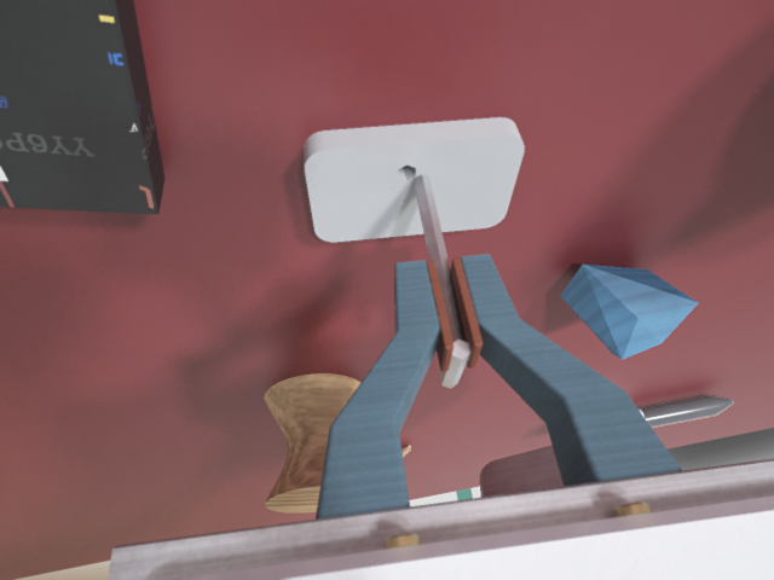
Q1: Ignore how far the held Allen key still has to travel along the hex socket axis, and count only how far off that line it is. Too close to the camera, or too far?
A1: Too far.
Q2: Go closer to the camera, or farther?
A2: Closer.
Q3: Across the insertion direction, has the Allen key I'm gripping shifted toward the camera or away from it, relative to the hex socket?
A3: It has shifted away from the camera.
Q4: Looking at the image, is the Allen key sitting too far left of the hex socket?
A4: No
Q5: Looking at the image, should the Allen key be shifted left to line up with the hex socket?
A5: Yes
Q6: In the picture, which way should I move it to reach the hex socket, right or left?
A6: left
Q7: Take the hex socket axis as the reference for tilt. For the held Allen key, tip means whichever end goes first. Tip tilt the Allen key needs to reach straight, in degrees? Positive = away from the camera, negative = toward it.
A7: +5°
